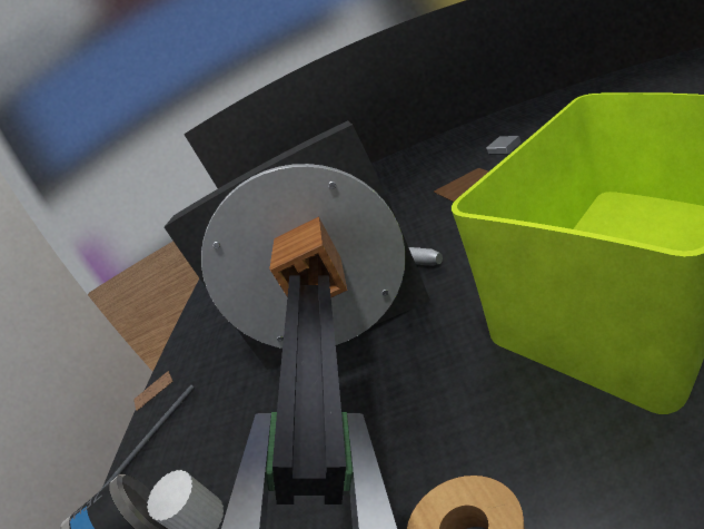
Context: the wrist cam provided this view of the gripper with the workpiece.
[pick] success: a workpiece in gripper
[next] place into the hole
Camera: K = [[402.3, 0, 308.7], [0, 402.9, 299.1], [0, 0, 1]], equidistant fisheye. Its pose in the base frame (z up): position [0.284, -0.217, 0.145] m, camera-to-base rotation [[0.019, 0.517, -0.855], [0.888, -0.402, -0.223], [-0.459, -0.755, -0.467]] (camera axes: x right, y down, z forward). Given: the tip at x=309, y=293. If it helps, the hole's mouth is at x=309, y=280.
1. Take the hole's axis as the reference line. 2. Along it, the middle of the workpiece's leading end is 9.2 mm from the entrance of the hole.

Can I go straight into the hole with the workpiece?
Not yet. Roll the workpiece 27 deg anticlockwise, as seen from its tail end. Move the workpiece 1 mm toward the viewer. Then slide it straight in.

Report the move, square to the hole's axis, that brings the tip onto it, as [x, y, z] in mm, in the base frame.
[0.0, 0.7, 1.0]

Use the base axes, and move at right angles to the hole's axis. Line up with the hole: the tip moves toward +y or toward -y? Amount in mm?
+y, 1 mm

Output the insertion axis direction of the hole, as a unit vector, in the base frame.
[-1.00, 0.00, 0.00]

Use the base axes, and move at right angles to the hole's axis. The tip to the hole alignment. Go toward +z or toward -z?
+z

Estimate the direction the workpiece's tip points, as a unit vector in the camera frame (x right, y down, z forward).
[0.00, -0.49, 0.87]

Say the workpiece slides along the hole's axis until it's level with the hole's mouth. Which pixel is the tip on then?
x=308, y=282
